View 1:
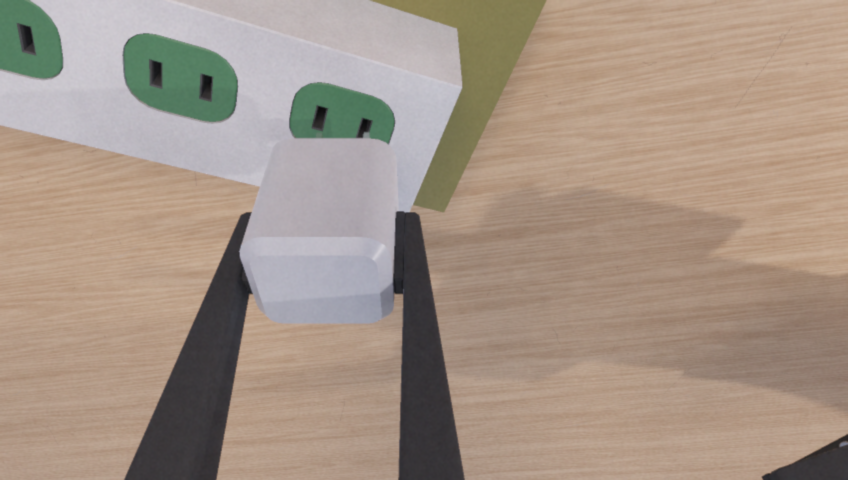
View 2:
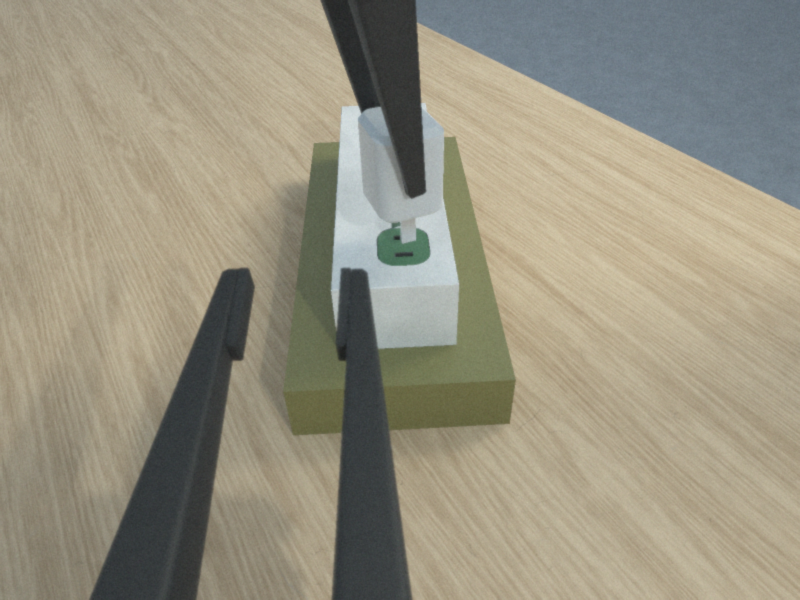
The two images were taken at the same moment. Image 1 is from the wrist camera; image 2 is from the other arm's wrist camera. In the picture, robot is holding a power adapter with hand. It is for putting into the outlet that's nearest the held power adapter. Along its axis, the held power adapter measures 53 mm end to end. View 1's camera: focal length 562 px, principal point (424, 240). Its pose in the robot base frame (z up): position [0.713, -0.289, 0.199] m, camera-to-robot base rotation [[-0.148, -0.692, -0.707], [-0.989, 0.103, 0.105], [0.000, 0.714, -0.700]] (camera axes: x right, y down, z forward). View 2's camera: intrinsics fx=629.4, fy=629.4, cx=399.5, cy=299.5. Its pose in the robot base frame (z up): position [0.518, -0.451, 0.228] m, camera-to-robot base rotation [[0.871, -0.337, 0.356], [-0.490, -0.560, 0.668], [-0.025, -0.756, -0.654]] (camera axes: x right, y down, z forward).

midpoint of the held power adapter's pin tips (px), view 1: (344, 141)
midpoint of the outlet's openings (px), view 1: (342, 124)
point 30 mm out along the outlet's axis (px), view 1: (329, 194)
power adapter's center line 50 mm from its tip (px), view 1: (321, 281)
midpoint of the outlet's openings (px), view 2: (403, 245)
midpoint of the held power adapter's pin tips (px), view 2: (403, 233)
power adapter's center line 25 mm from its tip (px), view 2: (401, 183)
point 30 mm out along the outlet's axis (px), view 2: (401, 186)
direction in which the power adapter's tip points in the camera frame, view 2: [0.03, 0.76, 0.65]
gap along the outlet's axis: 7.4 mm
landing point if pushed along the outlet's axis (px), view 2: (403, 247)
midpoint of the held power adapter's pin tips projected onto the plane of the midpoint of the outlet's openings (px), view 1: (347, 125)
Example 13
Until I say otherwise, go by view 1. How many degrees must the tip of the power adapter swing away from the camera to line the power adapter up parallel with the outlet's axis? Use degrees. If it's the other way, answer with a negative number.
0
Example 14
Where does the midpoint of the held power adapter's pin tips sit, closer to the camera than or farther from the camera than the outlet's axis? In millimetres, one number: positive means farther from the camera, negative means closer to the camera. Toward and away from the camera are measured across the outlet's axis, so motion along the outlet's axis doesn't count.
0.1
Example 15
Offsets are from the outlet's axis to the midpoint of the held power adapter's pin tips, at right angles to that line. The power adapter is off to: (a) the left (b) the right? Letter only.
b
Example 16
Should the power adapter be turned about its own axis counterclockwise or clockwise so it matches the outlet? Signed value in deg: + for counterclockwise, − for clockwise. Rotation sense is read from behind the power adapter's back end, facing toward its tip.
-18
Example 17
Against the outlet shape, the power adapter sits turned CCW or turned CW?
CCW
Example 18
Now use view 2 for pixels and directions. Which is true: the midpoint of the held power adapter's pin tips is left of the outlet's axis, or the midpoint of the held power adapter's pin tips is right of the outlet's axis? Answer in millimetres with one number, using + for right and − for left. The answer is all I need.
0.1
